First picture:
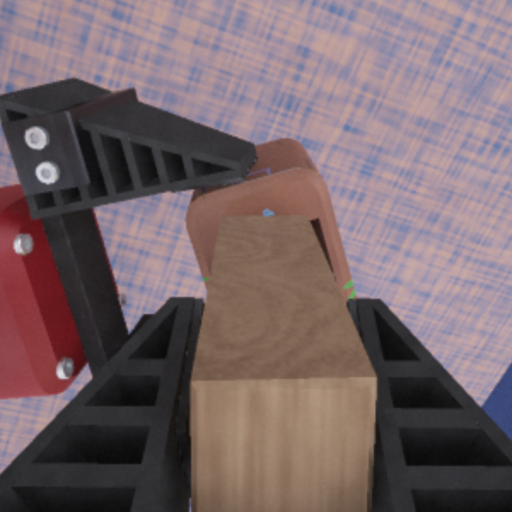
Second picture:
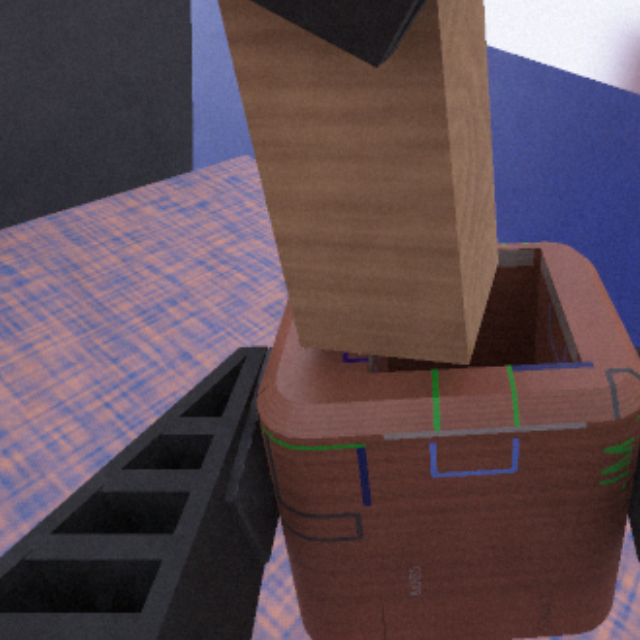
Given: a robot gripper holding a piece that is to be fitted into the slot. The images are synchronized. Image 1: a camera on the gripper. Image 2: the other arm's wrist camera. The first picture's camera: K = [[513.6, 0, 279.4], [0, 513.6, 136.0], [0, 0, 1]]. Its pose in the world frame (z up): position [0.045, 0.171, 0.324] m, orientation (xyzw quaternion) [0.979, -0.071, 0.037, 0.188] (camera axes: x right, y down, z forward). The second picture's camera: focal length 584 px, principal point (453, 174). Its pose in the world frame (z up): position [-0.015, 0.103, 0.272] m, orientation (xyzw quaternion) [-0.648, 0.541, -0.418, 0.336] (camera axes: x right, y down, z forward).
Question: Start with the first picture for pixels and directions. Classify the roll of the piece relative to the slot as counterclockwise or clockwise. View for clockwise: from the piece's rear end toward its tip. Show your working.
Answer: Across its tip, its midline runs from (224, 256) to (303, 255)
Matched to the slot, that would run from (226, 266) to (301, 244)
So it's rolled about 16° clockwise
Answer: Clockwise

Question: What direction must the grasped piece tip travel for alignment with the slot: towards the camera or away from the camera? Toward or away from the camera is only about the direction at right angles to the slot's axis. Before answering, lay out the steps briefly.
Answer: The first picture: tip at (264, 255), slot at (282, 278)
The second picture: tip at (408, 305), slot at (466, 301)
Let g be the gap along the axis, d the offset away from the first picture's camera, and s the offset to the right in the first picture
s ≈ -3.5 mm
In the first picture it looks -5.5 mm out along the axis: 0.44 g + 0.9 d + 0.03 s = -5.5
In the second picture it looks -0.5 mm out along the axis: 0.8 g - 0.04 d + 0.6 s = -0.5
Solving: g = 1.7 mm, d = -6.8 mm
Answer: Away

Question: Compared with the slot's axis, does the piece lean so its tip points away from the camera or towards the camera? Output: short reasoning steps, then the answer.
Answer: Tip at (264, 255)
50 mm back along its center line: (276, 392)
If it were straight, that would be at (280, 414)
The difference has a component of 22.0 px towards the camera
At about 6.92 px/mm, that's 22.0 / 6.92 = 3.2 mm
Its rear end leans asin(3.2 / 50) = 4° that way, so its tip points away from the camera
Answer: Away

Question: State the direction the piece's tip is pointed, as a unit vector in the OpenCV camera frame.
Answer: [-0.06, -0.12, 0.99]

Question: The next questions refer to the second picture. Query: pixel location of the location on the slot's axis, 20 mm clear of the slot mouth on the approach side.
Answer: (466, 156)

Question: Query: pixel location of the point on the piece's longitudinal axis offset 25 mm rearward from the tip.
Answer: (382, 109)

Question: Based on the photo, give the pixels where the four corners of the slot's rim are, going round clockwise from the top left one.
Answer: (379, 254), (540, 247), (582, 361), (367, 373)

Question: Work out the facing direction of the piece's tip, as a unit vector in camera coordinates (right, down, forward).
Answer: [0.08, 0.91, 0.42]

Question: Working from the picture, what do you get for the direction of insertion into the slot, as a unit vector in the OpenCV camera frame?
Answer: [0.01, 0.91, 0.42]

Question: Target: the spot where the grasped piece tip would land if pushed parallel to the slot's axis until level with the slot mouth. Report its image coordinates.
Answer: (409, 316)

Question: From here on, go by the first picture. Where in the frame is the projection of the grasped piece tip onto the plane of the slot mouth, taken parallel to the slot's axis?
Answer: (263, 253)

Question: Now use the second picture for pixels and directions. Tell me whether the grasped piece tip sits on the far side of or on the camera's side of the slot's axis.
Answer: Camera's side
